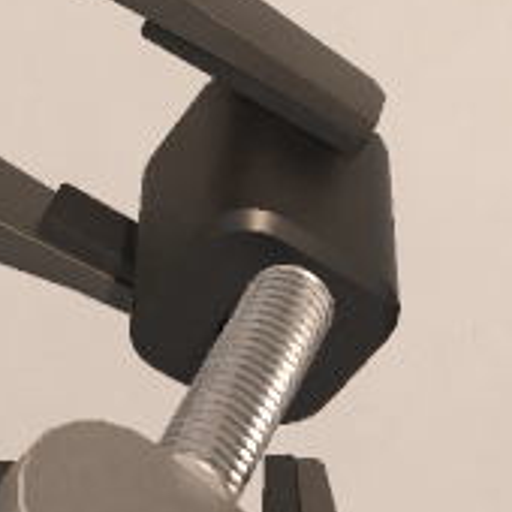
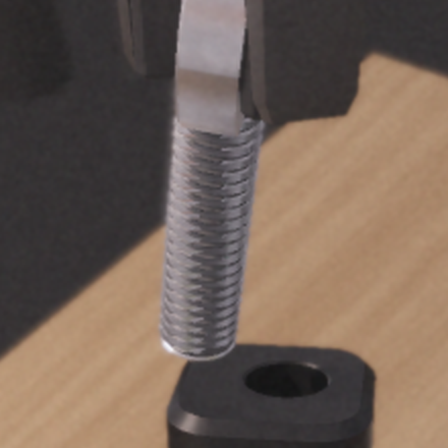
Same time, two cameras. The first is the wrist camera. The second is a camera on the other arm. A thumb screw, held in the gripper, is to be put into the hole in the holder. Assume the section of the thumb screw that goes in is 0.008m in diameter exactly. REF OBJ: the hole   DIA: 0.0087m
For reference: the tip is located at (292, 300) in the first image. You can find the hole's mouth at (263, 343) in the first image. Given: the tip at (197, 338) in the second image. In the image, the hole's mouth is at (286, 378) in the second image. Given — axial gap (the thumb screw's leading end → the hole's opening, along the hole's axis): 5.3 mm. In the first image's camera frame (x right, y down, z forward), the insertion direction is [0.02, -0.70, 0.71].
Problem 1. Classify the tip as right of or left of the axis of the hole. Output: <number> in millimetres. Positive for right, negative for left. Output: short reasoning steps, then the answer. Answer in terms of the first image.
Tip at (292, 300), hole at (263, 343)
Gap along the axis ≈ 5.3 mm
Pushed straight in, it lands at (292, 265)
Its miss has a component of 29.1 px right
Scale that way ≈ 11.0 px/mm
Offset = 29.1 / 11.0 = 2.6 mm
Final answer: +2.6

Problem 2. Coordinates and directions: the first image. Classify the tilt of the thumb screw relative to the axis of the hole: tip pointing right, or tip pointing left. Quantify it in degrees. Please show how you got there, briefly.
Tip at (292, 300)
20 mm back along its center line: (217, 437)
If it were straight, that would be at (293, 452)
The difference has a component of 76.8 px left
At about 12.43 px/mm, that's 76.8 / 12.43 = 6.2 mm
Its tail end leans asin(6.2 / 20) = 18° that way, so its tip points right
Final answer: 18 deg right

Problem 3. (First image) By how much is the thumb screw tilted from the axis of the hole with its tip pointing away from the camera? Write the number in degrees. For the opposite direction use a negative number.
+2

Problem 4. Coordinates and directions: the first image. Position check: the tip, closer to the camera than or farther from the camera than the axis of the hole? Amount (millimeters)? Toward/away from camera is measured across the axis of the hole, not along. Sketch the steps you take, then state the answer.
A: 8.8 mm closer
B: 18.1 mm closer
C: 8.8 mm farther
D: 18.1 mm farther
The first image: tip at (292, 300), hole at (263, 343)
The second image: tip at (197, 338), hole at (286, 378)
Let g be the gap along the axis, d the offset away from the first image's camera, and s the offset to the right in the first image
s ≈ 2.6 mm
In the first image it looks -3.7 mm out along the axis: 0.62 g + 0.79 d - 0.01 s = -3.7
In the second image it looks 3.9 mm out along the axis: 0.91 g + 0.21 d + 0.37 s = 3.9
Solving: g = 5.3 mm, d = -8.8 mm
Final answer: A
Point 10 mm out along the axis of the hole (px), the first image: (262, 413)
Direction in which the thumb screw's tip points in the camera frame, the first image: [0.33, -0.64, 0.69]
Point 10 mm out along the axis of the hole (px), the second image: (287, 286)
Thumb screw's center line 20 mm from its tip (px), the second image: (214, 165)
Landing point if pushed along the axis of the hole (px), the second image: (199, 386)
